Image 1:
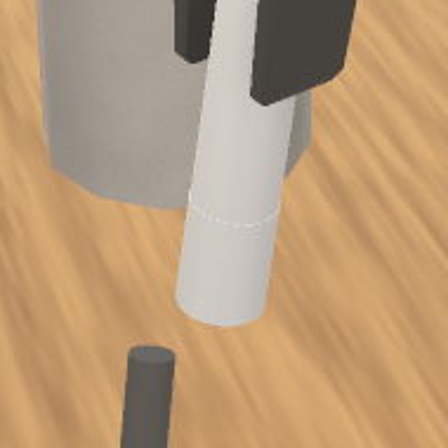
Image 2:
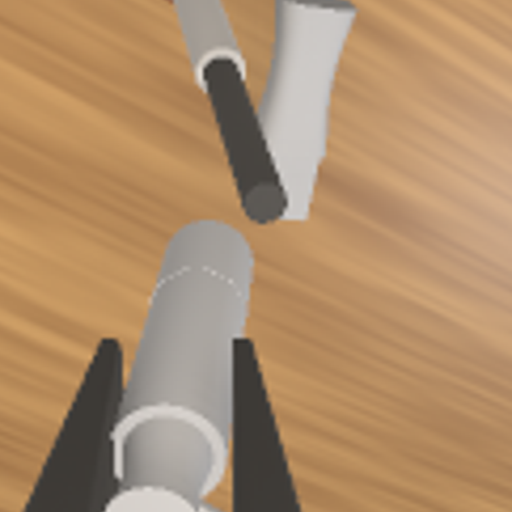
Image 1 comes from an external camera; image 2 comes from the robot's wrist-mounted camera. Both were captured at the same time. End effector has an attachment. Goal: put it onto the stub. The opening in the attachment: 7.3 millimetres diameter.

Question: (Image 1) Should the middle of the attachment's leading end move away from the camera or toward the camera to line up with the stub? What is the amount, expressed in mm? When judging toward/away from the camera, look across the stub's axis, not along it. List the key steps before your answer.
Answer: Image 1: leading end at (220, 301), stub at (152, 353)
Image 2: leading end at (208, 260), stub at (265, 203)
Let g be the gap along the axis, d the offset away from image 1's camera, and s the offset to the right in image 1
s ≈ 8.8 mm
In image 1 it looks 8.1 mm out along the axis: 0.93 g + 0.37 d = 8.1
In image 2 it looks 5.1 mm out along the axis: 0.5 g + 0.76 d + 0.4 s = 5.1
Solving: g = 10.7 mm, d = -4.9 mm
=> away, 4.9 mm

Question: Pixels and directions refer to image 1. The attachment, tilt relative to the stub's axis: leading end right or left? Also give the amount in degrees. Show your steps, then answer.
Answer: Leading end at (220, 301)
30 mm back along its center line: (246, 122)
If it were straight, that would be at (239, 98)
The difference has a component of 8.1 px right
At about 7.38 px/mm, that's 8.1 / 7.38 = 1.1 mm
Its tail end leans asin(1.1 / 30) = 2° that way, so its leading end points left
=> left, 2°

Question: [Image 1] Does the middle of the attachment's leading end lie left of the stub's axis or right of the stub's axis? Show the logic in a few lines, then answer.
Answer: Leading end at (220, 301), stub at (152, 353)
Gap along the axis ≈ 10.7 mm
Pushed straight on, it lands at (213, 372)
Its miss has a component of 62.6 px right
Scale that way ≈ 7.13 px/mm
Offset = 62.6 / 7.13 = 8.8 mm
=> right

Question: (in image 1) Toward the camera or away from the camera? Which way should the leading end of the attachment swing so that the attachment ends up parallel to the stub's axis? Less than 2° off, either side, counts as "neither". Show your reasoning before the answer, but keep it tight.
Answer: If it were straight, the attachment would be seen about 69° from end-on
It's seen about 55° from end-on
Its tail end leans 69 - 55 = 14° toward the camera, so its leading end points away from the camera
=> toward
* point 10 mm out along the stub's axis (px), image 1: (158, 288)
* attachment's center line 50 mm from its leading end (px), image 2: (170, 442)
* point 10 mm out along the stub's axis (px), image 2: (276, 237)
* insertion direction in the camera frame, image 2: [-0.14, -0.40, 0.91]
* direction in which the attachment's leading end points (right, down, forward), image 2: [0.07, -0.26, 0.96]
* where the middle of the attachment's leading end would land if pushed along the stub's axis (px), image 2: (200, 223)

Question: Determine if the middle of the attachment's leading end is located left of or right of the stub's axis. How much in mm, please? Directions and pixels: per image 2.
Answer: left, 10.1 mm

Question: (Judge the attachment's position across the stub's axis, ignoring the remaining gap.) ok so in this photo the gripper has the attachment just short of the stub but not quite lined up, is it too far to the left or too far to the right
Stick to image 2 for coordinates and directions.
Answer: too far to the left

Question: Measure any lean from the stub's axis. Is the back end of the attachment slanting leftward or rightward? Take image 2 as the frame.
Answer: It slants leftward.

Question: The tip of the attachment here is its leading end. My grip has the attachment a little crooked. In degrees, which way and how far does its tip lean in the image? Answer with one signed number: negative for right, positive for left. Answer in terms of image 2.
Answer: -9°
